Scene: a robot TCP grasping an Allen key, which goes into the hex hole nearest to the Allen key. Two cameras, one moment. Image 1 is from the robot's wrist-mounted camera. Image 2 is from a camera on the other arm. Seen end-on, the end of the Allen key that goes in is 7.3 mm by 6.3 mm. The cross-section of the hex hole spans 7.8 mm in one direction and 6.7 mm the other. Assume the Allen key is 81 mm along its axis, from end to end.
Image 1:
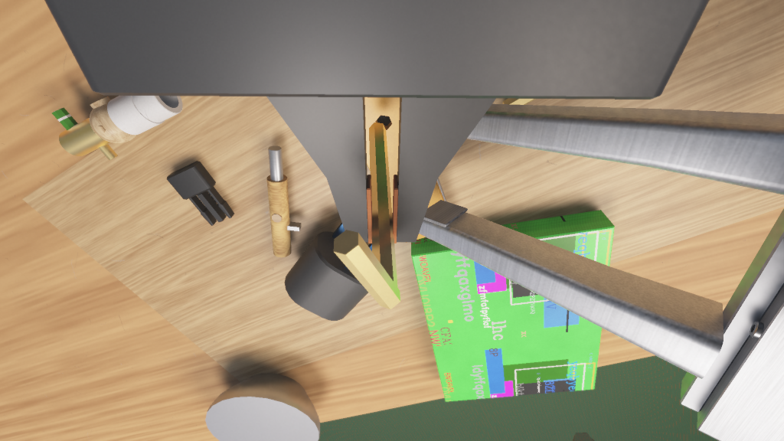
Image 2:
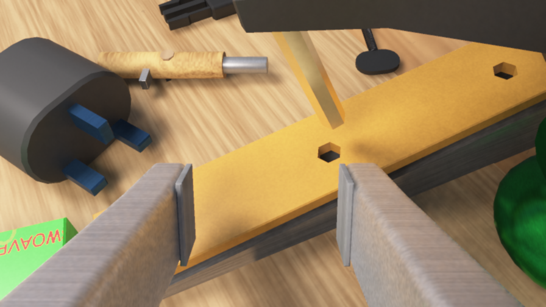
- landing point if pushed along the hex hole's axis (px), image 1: (378, 116)
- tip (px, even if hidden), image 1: (377, 128)
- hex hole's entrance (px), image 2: (329, 152)
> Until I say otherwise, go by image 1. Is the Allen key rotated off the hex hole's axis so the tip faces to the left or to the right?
left
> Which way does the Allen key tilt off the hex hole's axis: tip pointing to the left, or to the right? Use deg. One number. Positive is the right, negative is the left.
-4
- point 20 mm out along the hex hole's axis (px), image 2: (322, 109)
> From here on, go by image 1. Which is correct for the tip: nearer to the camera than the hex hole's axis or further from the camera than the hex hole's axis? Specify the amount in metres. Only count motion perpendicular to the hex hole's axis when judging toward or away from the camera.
nearer, 0.003 m
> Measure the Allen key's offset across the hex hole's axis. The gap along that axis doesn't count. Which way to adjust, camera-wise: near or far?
Far.
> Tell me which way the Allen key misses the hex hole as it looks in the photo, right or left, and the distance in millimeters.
Left, 3 millimeters
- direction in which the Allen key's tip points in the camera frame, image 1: [-0.06, -0.77, 0.63]
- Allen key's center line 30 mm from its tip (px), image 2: (299, 50)
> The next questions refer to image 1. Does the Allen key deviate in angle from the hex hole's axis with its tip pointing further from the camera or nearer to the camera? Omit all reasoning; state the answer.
nearer
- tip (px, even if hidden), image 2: (334, 119)
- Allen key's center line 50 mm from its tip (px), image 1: (382, 219)
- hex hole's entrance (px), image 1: (383, 122)
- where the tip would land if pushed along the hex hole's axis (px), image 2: (337, 144)
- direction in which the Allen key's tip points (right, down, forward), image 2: [0.37, 0.49, 0.79]
